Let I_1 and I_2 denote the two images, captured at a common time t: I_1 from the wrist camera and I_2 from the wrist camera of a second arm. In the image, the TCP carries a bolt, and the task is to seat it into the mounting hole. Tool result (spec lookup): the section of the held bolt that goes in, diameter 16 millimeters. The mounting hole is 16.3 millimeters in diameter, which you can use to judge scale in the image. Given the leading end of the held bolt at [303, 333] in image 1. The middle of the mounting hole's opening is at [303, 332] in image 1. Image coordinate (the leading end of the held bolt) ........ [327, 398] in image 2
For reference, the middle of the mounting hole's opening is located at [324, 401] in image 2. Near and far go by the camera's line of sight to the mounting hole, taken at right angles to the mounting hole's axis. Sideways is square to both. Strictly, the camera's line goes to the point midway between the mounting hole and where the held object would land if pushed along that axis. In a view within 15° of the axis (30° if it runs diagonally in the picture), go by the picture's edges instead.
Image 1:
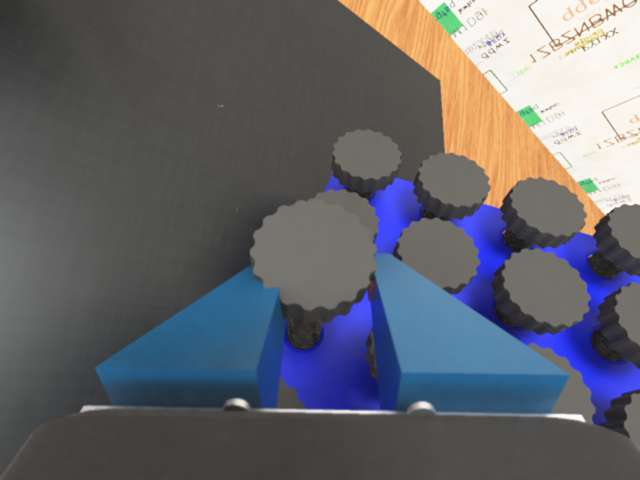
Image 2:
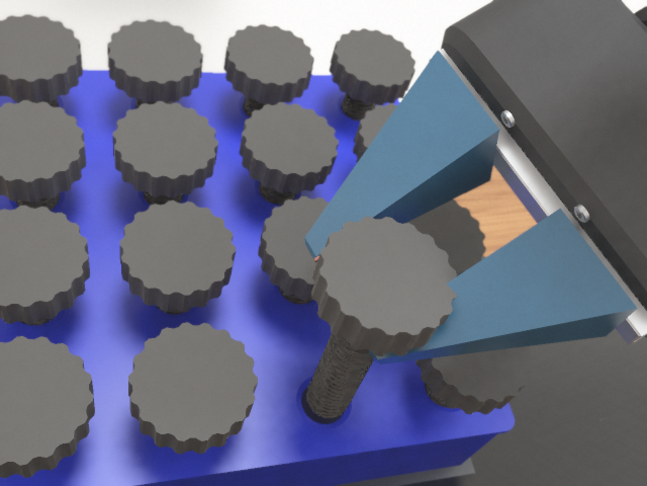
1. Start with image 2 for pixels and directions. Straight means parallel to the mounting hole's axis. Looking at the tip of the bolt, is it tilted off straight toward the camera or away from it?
Toward
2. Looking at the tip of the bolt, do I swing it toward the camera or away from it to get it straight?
Away
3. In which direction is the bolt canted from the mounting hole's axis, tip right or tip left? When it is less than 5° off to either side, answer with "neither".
neither
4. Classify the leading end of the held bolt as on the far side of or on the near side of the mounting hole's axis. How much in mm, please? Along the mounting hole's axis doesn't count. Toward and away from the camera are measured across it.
0.7 mm to the far side
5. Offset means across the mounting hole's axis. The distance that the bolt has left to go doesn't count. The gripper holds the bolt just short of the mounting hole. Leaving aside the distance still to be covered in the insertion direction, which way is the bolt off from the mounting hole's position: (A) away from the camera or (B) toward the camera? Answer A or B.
A
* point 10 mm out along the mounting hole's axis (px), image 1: [303, 325]
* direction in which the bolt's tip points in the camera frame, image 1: [-0.08, 0.52, 0.85]
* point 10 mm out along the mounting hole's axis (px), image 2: [330, 389]
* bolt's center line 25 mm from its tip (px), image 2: [343, 366]
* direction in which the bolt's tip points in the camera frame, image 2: [-0.20, 0.59, 0.78]
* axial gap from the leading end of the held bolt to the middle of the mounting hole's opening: 1.7 mm
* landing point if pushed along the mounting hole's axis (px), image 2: [326, 400]
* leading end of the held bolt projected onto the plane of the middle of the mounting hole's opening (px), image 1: [303, 334]
